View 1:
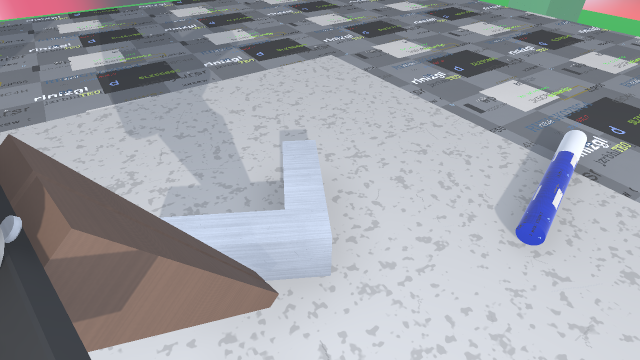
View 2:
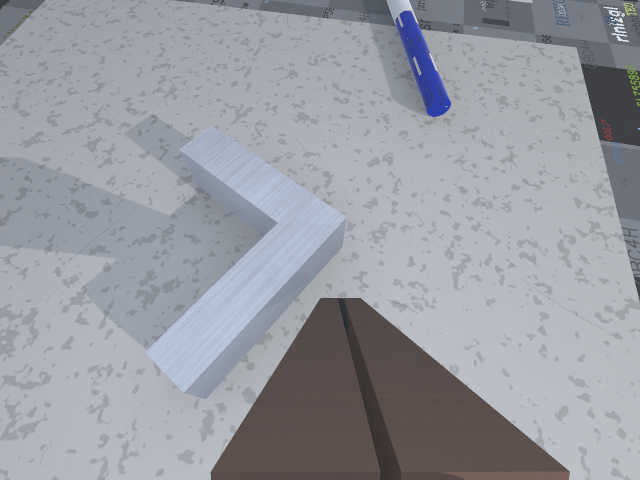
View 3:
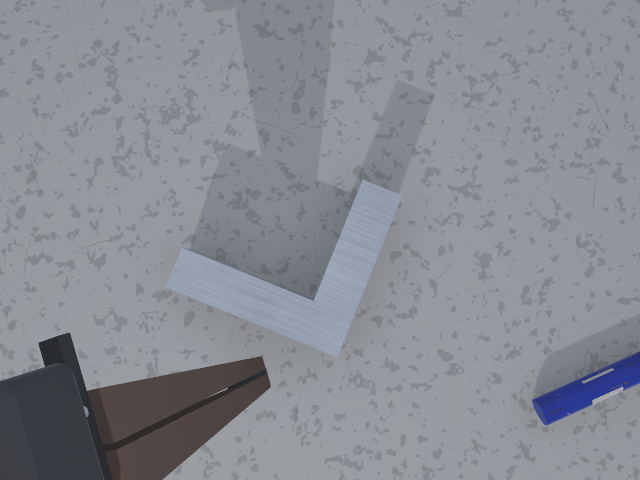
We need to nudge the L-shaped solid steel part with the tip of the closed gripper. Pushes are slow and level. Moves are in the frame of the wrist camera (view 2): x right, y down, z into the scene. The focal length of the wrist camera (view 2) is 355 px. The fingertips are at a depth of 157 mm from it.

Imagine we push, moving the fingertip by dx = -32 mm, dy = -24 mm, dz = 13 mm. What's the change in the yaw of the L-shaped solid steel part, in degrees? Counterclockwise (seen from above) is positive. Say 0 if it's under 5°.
0

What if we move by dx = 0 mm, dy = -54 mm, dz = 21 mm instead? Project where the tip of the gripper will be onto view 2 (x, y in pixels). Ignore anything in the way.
(337, 189)

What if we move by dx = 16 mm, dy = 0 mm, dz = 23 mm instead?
(370, 296)

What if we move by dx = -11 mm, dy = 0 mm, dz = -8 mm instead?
(314, 307)

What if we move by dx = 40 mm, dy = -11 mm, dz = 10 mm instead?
(423, 276)

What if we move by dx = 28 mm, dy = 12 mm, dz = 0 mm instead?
(403, 331)
